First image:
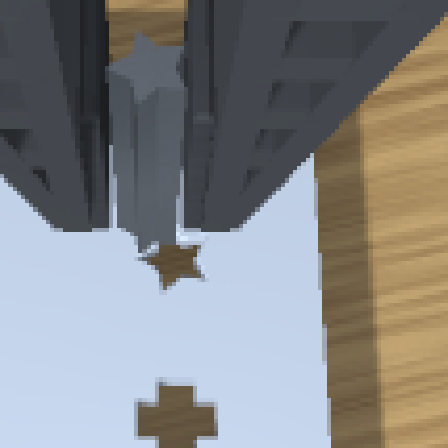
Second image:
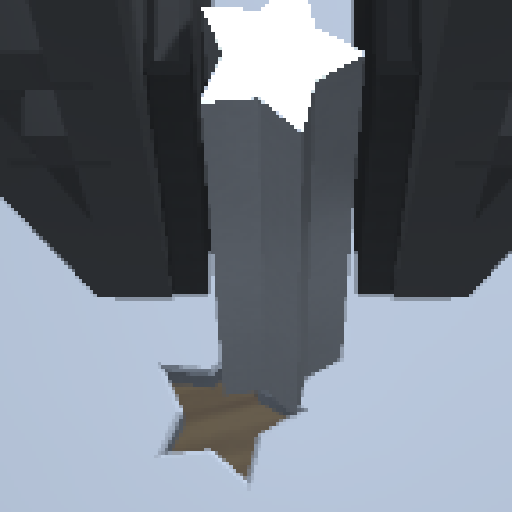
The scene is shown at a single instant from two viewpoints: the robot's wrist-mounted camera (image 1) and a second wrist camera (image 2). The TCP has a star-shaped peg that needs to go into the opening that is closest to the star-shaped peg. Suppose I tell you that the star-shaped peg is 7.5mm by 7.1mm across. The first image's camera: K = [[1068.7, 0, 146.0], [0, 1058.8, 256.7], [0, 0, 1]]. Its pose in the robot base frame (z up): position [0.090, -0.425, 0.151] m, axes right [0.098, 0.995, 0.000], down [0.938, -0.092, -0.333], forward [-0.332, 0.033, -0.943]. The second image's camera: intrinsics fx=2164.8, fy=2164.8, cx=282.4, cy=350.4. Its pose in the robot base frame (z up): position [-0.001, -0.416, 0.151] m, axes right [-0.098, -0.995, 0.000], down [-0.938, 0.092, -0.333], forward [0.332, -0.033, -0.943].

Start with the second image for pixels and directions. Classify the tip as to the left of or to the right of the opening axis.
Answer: Right
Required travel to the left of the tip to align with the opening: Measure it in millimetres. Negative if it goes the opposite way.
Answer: 3.5
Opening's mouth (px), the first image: [175, 257]
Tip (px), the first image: [149, 227]
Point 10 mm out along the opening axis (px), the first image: [177, 230]
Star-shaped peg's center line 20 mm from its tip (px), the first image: [150, 160]
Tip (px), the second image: [276, 358]
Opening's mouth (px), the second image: [224, 410]
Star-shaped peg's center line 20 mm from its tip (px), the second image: [275, 232]
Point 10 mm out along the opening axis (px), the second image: [219, 360]
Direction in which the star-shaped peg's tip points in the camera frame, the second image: [0.00, 0.33, 0.94]
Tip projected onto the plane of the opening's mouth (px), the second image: [277, 413]
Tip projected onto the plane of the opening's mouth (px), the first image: [149, 255]
